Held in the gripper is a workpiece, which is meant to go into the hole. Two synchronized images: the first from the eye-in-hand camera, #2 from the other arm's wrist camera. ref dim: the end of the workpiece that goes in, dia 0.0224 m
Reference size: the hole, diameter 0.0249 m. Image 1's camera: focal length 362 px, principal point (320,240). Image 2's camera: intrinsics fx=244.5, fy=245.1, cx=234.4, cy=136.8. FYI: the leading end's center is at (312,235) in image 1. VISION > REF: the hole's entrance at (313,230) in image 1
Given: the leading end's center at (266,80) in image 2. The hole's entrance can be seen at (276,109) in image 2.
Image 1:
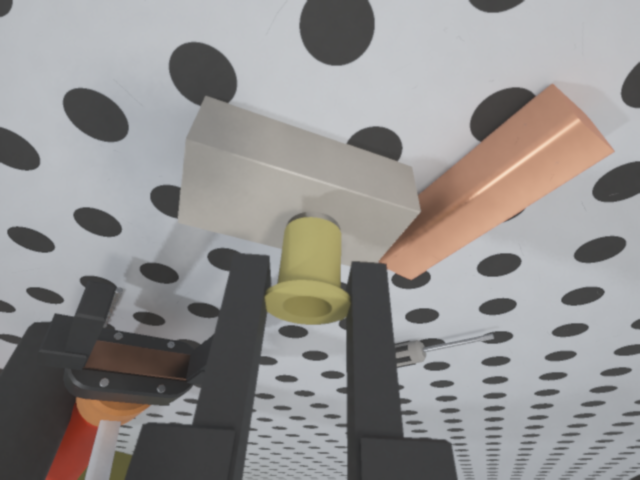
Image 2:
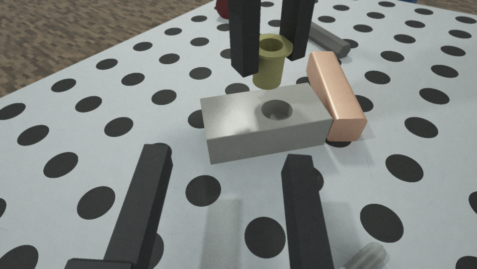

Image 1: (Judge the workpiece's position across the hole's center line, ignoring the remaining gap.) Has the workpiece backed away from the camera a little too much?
No
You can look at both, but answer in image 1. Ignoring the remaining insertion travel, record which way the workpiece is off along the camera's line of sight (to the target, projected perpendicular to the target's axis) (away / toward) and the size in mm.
Toward, 16.9 mm
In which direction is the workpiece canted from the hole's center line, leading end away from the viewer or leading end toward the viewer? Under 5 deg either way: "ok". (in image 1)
ok
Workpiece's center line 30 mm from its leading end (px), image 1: (307,306)
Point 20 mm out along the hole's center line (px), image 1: (310,266)
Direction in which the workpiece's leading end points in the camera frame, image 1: [0.05, -0.81, 0.59]
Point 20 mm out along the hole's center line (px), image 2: (279,89)
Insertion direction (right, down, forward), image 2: [0.03, 0.67, 0.74]
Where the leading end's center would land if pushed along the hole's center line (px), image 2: (265,97)
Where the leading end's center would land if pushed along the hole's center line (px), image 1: (315,204)
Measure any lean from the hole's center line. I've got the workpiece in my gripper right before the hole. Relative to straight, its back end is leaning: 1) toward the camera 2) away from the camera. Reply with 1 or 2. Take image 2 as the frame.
1
